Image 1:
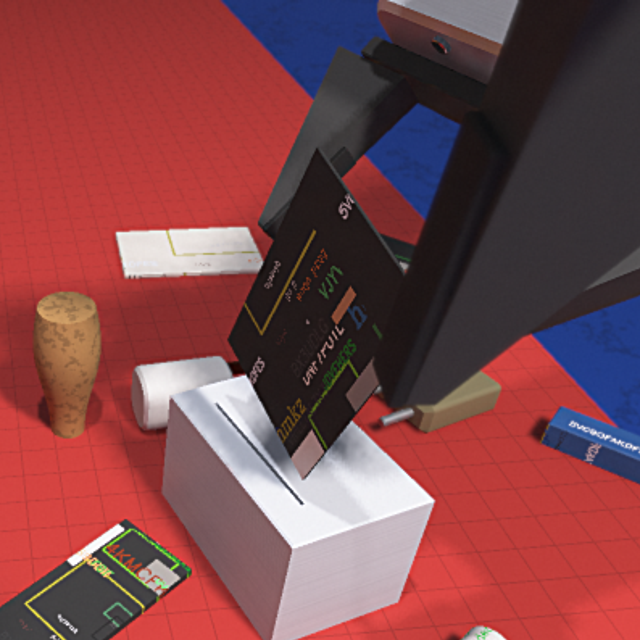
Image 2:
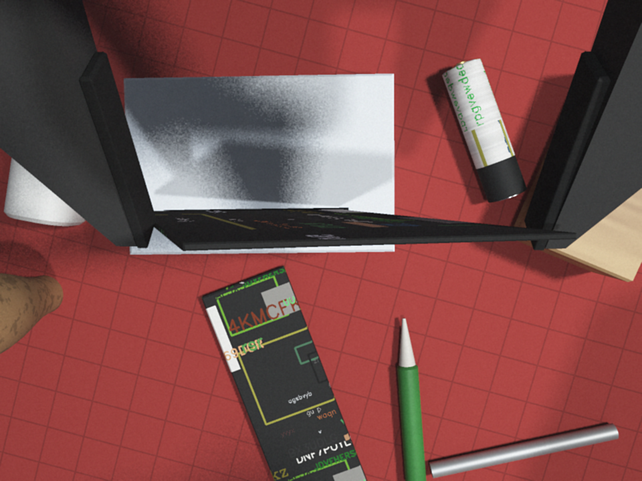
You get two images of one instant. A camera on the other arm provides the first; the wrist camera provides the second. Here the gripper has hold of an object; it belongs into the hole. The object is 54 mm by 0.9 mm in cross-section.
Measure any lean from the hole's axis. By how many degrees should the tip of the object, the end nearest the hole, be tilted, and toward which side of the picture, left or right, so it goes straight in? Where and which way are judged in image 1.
12° to the right
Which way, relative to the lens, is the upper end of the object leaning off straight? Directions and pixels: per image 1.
Toward the lens
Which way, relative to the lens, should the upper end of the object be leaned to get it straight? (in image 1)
Away from the lens
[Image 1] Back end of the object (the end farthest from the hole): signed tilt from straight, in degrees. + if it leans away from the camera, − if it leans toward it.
-18°
